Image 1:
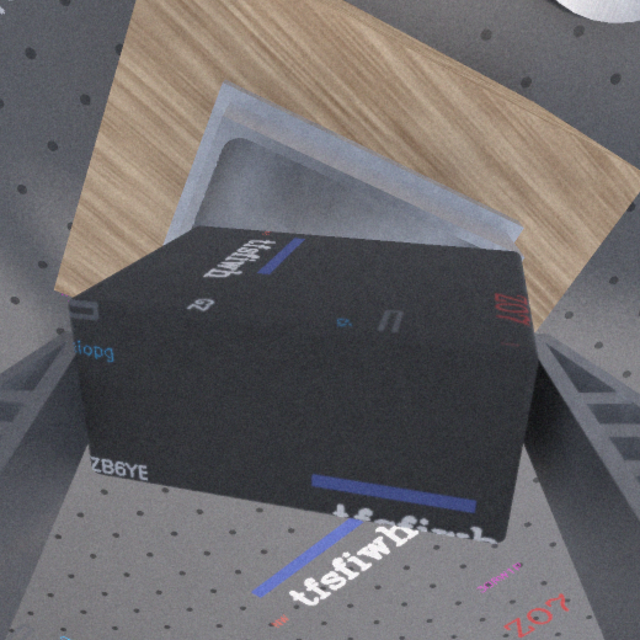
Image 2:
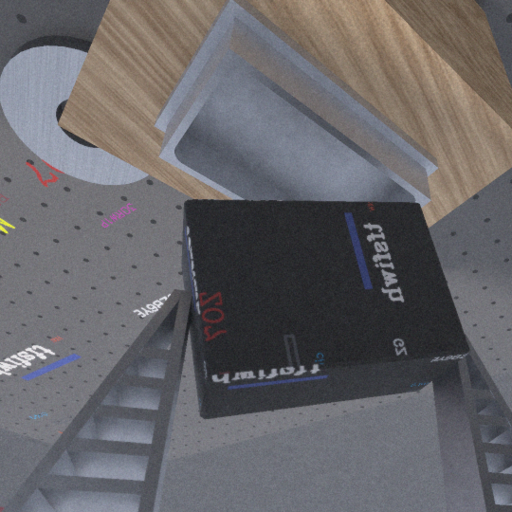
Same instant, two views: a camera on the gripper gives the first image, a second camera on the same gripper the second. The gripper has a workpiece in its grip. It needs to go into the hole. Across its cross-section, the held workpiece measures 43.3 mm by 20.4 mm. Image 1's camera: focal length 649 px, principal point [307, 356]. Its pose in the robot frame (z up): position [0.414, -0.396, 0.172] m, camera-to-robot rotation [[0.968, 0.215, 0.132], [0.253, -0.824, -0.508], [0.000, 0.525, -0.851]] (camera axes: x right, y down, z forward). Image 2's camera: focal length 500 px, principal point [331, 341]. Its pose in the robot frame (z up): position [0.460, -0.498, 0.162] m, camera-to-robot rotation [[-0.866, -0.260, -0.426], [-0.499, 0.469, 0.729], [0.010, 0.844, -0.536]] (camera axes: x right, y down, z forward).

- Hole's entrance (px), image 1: [341, 268]
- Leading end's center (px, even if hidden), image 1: [346, 310]
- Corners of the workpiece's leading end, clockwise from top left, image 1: [198, 228], [516, 255], [494, 392], [205, 355]
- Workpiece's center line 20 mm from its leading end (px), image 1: [311, 372]
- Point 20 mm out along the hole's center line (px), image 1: [348, 330]
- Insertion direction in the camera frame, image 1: [0.00, -0.52, 0.85]
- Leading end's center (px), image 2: [299, 233]
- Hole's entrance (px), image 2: [301, 179]
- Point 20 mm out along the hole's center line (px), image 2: [299, 252]
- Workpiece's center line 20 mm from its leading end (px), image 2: [320, 327]
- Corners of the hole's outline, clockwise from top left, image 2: [232, 61], [421, 201], [347, 258], [169, 156]
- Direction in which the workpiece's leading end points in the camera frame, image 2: [-0.21, -0.91, 0.36]
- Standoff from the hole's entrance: 1.49 cm
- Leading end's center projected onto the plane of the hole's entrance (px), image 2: [301, 181]
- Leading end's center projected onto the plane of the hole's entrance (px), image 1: [341, 265]
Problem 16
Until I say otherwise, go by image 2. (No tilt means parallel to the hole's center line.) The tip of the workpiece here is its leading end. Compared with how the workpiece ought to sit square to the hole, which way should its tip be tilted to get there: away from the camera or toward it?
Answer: Away from the camera
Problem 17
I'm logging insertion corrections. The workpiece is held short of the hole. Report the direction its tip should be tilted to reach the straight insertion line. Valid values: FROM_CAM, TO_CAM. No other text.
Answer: FROM_CAM
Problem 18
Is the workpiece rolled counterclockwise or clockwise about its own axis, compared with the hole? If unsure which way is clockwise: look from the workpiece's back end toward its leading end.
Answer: Counterclockwise
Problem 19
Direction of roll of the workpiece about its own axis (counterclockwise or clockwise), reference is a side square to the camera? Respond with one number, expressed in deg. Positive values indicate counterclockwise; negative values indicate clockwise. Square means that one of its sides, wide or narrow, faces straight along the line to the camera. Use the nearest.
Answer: -20.7
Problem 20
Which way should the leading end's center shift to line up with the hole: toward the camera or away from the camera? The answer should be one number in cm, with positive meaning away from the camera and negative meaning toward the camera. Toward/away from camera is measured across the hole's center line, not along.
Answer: -0.04
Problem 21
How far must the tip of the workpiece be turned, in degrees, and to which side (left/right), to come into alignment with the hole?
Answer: 12.5 degrees, right
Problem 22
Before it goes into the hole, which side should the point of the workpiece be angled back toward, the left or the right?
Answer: It should be angled back toward the right.
